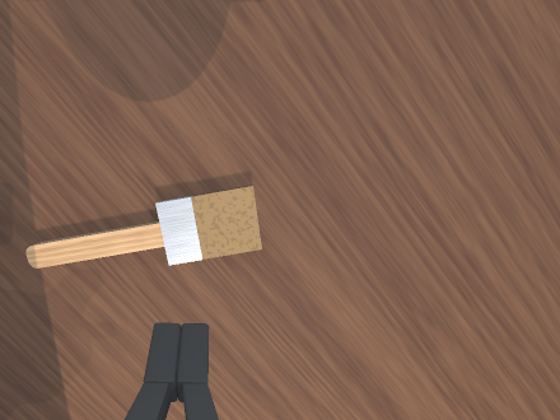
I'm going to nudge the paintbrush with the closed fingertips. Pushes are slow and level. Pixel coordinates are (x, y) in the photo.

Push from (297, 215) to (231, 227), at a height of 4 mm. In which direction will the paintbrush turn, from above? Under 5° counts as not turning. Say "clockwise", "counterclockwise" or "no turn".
no turn
